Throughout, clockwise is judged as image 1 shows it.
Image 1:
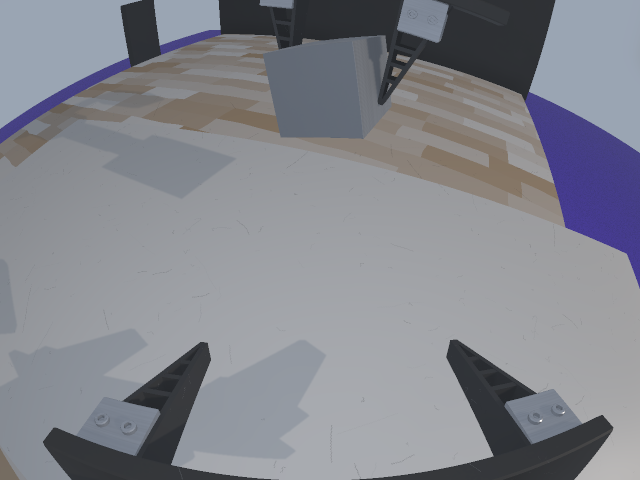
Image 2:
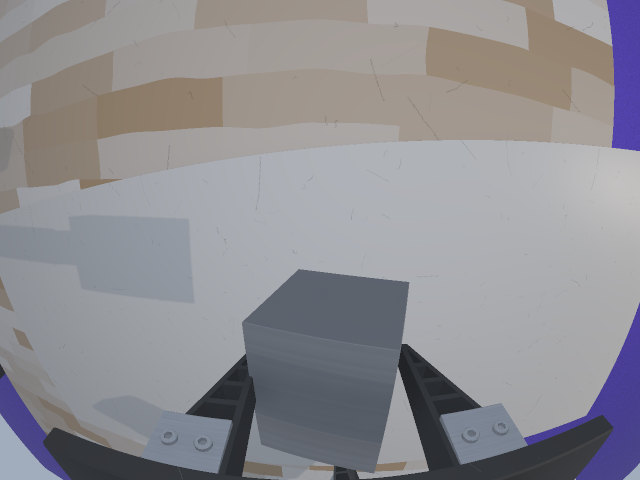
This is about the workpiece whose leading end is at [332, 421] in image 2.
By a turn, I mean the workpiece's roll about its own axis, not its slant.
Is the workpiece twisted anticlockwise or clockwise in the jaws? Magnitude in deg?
Anticlockwise, 19 degrees

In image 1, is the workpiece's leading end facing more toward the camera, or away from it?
Toward
